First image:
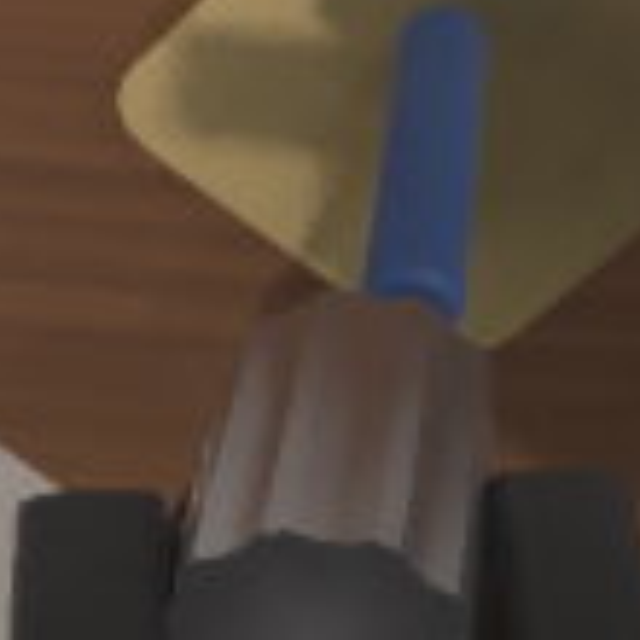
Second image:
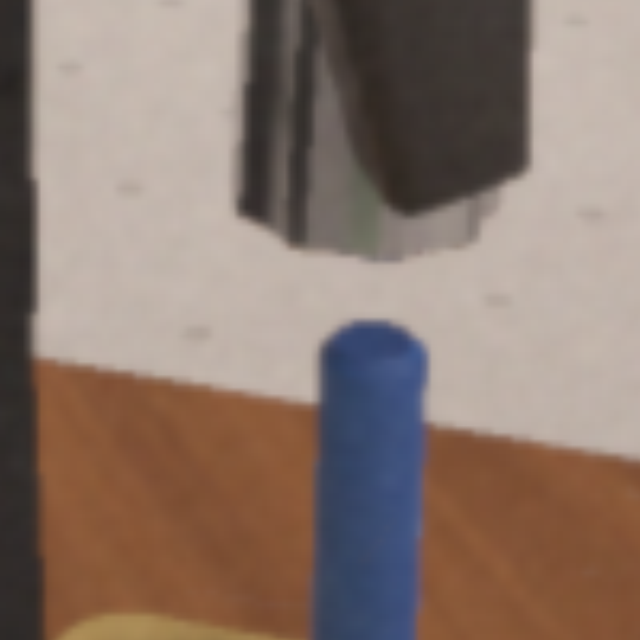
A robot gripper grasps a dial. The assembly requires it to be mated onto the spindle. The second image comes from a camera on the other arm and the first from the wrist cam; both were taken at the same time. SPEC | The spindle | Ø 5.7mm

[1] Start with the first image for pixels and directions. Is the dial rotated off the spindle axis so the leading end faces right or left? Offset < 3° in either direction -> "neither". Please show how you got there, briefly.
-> Leading end at [361, 391]
10 mm back along its center line: [337, 515]
If it were straight, that would be at [340, 522]
The difference has a component of 3.4 px left
At about 21.39 px/mm, that's 3.4 / 21.39 = 0.2 mm
Its rear end leans asin(0.2 / 10) = 1° that way, so its leading end points right
Final answer: neither
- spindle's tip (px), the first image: [410, 313]
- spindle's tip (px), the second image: [373, 339]
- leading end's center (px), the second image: [361, 202]
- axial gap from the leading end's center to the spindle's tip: 6.9 mm
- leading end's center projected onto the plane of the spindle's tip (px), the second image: [358, 320]
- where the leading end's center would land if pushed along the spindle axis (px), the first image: [373, 310]
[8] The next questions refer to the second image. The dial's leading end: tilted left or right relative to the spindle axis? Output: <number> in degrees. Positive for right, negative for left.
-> -2
